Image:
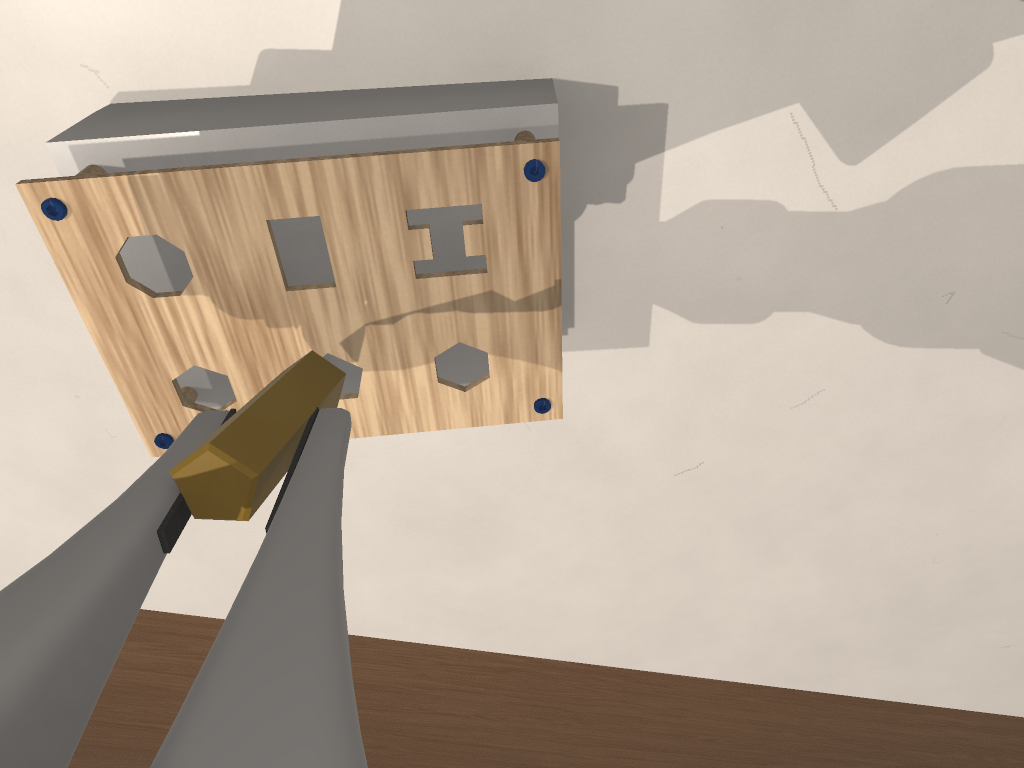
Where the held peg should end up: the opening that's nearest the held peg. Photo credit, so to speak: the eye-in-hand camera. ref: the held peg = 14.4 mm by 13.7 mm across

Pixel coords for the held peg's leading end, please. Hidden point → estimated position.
(316, 381)

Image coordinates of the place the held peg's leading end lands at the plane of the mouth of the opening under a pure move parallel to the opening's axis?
(325, 346)

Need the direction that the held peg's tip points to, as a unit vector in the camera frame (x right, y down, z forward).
[0.06, -0.35, 0.94]

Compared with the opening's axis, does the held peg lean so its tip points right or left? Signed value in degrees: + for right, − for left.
12.6

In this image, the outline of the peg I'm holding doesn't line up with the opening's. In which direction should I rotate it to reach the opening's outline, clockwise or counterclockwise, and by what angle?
Counterclockwise, 4.0°.

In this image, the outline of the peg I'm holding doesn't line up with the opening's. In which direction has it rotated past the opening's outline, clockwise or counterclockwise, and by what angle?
Clockwise, 4.0°.

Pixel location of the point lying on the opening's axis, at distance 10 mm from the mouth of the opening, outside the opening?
(329, 403)

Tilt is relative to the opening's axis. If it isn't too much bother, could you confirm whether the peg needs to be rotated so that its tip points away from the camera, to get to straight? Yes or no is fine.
No

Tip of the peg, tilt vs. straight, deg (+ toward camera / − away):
-12.2°

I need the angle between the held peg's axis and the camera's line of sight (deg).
27.9°

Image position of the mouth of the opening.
(334, 379)

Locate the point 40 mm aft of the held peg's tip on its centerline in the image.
(238, 463)

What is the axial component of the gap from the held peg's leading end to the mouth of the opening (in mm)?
14.5 mm

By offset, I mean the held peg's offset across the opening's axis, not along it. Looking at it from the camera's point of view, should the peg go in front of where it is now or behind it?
behind

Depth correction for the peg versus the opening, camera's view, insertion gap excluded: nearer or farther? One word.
farther

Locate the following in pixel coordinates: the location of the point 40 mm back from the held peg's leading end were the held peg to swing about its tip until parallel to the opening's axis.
(281, 513)

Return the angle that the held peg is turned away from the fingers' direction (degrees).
10.5°

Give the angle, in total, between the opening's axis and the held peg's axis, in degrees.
17.5°
